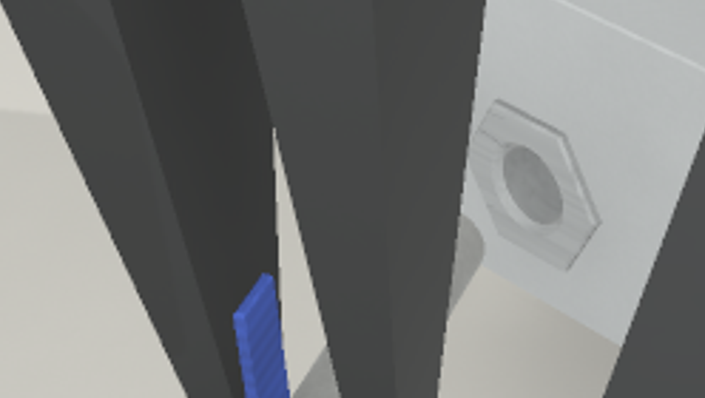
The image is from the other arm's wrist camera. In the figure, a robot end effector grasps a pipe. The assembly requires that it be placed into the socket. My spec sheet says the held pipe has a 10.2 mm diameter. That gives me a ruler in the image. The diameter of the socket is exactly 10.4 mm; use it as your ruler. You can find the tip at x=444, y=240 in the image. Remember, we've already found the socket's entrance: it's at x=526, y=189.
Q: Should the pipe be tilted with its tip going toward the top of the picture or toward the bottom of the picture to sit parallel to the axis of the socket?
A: Down
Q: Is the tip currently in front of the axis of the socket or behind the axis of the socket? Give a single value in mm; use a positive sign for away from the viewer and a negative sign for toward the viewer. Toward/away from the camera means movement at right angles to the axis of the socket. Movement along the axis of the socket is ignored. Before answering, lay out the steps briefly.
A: Tip at x=444, y=240, socket at x=526, y=189
Gap along the axis ≈ 11.9 mm
Pushed straight in, it lands at x=515, y=198
Its miss has a component of 14.5 px away from the viewer
Scale that way ≈ 4.65 px/mm
Offset = 14.5 / 4.65 = 3.1 mm
Final answer: 3.1
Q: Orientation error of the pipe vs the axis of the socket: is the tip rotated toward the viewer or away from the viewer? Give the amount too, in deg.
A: 19° away
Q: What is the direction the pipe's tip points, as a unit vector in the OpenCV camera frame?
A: [0.32, -0.65, 0.69]
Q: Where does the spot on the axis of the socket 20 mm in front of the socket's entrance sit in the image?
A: x=405, y=261
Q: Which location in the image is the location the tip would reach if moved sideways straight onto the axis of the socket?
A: x=455, y=231
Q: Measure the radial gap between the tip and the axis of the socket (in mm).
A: 3.1
